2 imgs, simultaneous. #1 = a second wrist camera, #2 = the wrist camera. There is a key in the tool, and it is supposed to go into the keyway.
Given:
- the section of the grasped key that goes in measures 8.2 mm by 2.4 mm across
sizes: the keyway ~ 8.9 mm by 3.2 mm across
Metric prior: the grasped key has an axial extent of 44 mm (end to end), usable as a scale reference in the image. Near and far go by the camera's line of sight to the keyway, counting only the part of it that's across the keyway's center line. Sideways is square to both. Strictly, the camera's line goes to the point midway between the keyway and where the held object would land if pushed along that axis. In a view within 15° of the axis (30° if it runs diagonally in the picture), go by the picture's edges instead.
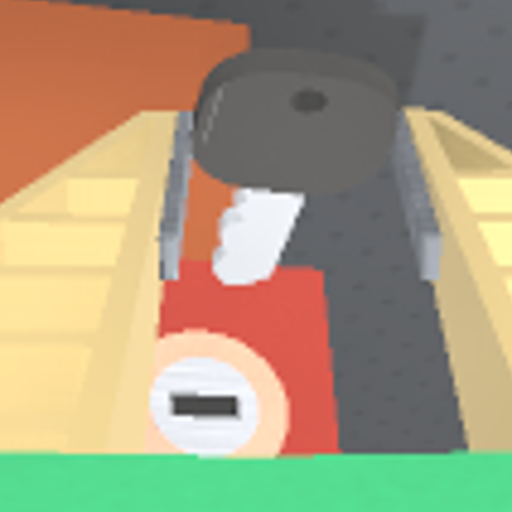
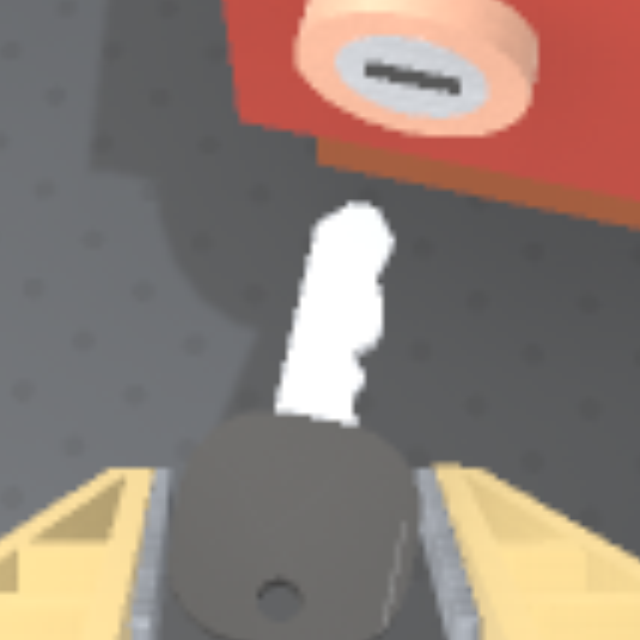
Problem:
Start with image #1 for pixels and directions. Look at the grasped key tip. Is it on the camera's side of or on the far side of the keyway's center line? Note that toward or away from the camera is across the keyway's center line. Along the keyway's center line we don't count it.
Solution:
far side
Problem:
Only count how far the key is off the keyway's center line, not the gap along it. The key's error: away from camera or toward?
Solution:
Away from the camera.
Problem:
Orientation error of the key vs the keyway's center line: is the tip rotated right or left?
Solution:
right
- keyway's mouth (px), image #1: (204, 406)
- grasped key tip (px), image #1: (234, 276)
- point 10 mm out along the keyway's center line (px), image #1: (222, 371)
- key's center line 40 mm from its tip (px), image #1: (307, 89)
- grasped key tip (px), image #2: (363, 210)
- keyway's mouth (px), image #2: (411, 77)
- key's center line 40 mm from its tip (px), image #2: (278, 604)
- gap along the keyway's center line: 7.0 mm
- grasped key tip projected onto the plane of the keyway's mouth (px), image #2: (378, 148)
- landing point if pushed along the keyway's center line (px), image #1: (222, 302)
